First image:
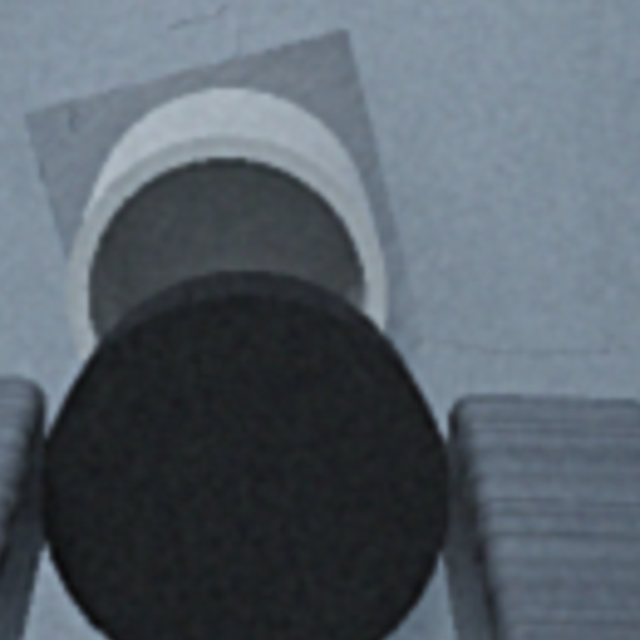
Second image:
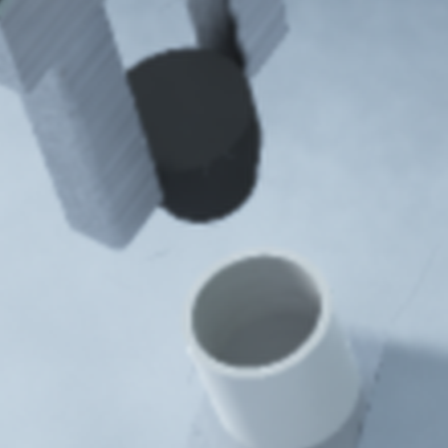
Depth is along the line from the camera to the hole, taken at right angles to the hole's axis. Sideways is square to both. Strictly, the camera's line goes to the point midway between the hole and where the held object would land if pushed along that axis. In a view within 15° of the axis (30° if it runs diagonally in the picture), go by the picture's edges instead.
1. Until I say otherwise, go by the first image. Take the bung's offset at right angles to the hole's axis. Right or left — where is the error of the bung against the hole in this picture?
Right

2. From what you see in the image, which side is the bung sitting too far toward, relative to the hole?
The right

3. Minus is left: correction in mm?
-1.9 mm

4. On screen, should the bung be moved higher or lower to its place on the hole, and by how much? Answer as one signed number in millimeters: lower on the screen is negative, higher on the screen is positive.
-1.4 mm

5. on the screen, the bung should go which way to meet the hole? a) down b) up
a
